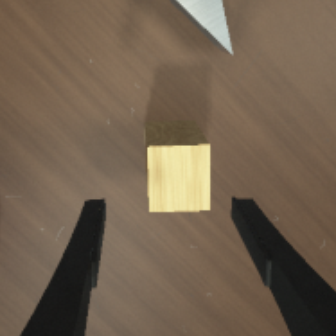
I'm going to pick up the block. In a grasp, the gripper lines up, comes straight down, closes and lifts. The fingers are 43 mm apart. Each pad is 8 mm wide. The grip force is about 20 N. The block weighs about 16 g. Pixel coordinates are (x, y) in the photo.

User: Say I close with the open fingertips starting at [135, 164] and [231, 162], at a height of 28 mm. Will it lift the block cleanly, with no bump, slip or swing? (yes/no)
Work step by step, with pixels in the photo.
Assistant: Way in: clear.
The fingers overlap it by 7 mm from their tips.
Width at the pads: 25 mm
Once gripped, the pads press on it head-on.
Weight: about 16 g
Center of mass: [174, 161], 4 mm horizontally from the middle of where it's gripped
The pads can hold that.
Answer: yes
